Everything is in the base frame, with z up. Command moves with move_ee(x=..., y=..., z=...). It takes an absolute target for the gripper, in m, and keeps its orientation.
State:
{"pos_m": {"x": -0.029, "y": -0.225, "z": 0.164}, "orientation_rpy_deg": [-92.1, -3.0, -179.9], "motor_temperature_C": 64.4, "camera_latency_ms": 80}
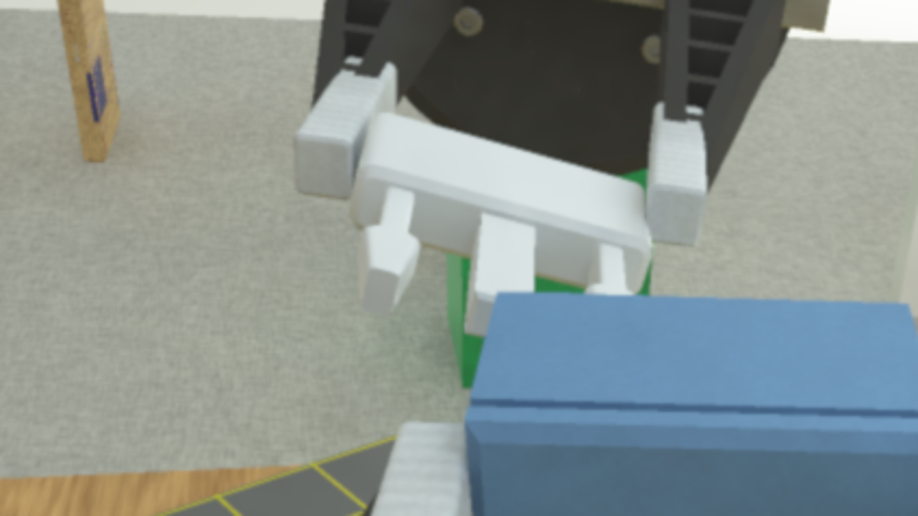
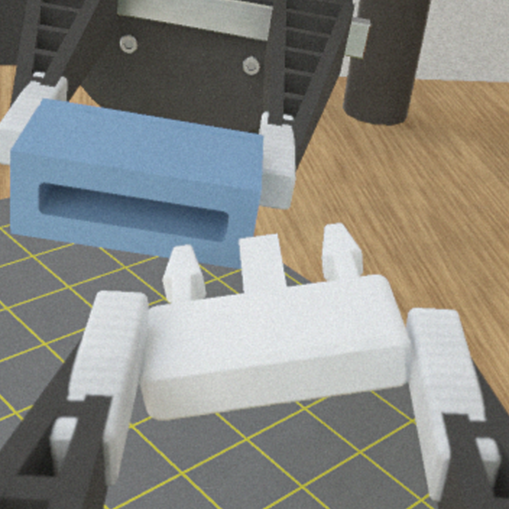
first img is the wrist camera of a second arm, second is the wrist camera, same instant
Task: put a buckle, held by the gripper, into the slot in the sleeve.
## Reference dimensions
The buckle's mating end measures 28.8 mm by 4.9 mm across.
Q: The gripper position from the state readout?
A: {"x": -0.029, "y": -0.225, "z": 0.164}
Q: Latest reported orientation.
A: [-92.1, -3.0, -179.9]
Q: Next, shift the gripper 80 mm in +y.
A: move_ee(x=-0.029, y=-0.145, z=0.164)
